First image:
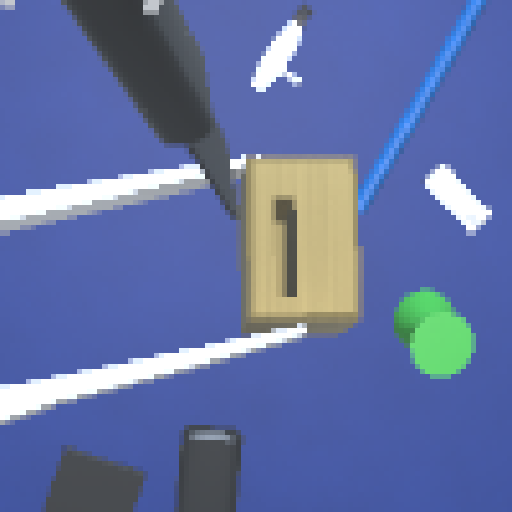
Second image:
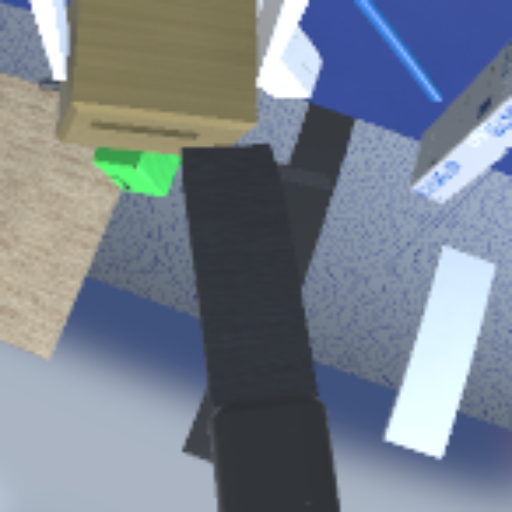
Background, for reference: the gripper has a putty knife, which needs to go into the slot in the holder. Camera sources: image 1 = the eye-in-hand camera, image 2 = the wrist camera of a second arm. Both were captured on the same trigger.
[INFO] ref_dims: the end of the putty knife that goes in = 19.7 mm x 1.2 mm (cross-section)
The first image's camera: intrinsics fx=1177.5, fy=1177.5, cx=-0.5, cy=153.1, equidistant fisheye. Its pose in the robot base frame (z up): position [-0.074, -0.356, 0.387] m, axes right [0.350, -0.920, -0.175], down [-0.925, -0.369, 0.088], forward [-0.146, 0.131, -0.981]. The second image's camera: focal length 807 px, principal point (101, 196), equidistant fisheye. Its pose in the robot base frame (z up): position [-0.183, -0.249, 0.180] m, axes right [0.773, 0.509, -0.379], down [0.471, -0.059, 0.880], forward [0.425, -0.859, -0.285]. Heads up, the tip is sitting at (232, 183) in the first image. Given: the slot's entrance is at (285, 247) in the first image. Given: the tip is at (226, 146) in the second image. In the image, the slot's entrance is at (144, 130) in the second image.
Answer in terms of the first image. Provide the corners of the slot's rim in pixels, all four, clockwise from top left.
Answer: (274, 197), (295, 197), (297, 297), (275, 297)

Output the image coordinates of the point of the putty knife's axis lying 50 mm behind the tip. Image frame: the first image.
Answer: (183, 100)

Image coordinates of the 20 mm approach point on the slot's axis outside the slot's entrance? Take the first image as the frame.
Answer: (294, 231)

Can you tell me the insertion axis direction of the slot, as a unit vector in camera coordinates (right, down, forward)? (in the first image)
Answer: [0.14, 0.25, 0.96]

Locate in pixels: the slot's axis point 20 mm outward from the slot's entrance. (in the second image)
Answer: (140, 223)

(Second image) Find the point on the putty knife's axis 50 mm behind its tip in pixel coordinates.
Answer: (264, 395)

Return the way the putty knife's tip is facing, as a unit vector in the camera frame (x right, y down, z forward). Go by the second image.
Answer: [-0.08, -0.91, 0.42]

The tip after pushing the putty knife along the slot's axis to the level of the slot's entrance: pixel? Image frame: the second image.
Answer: (226, 120)

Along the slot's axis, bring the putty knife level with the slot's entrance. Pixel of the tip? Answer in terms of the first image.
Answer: (231, 188)

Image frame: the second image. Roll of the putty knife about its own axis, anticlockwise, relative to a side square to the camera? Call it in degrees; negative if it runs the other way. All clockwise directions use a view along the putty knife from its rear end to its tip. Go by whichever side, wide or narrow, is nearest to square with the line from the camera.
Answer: -15

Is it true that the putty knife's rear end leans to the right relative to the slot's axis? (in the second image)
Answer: Yes

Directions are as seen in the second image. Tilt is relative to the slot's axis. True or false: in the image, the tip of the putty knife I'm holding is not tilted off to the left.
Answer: False

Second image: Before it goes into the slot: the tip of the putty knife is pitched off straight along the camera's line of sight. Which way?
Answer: Away from the lens

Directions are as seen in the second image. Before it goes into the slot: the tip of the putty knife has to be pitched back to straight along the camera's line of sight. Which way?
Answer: Toward the lens

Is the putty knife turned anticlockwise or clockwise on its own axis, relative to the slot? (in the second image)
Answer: Anticlockwise

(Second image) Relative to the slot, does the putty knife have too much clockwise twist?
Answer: No.

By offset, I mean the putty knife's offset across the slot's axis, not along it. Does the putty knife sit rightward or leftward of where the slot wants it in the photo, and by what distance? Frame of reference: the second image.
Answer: Rightward, 16.8 mm

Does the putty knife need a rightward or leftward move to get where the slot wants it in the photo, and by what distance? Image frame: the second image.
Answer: Leftward, 16.8 mm

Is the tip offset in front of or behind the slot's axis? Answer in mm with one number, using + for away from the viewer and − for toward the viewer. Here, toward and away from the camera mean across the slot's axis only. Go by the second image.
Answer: -8.5

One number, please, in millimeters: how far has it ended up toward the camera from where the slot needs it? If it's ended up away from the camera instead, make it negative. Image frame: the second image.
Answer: +8.5 mm
